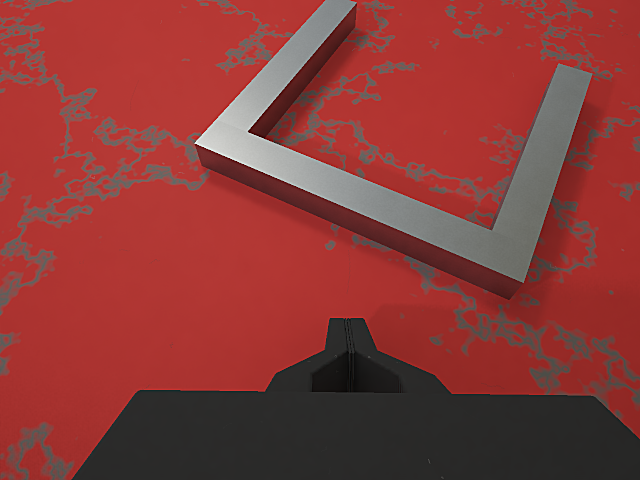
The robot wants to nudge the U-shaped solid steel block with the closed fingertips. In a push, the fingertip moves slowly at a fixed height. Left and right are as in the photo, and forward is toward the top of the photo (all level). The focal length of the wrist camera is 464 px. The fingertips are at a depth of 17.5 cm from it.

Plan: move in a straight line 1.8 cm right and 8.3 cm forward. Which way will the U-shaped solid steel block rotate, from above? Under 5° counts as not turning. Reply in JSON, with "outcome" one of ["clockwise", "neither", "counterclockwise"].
{"outcome": "neither"}

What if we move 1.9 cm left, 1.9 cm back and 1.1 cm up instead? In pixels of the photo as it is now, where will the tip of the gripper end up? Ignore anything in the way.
(293, 384)

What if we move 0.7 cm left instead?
(327, 339)

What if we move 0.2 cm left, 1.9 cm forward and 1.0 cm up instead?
(340, 283)
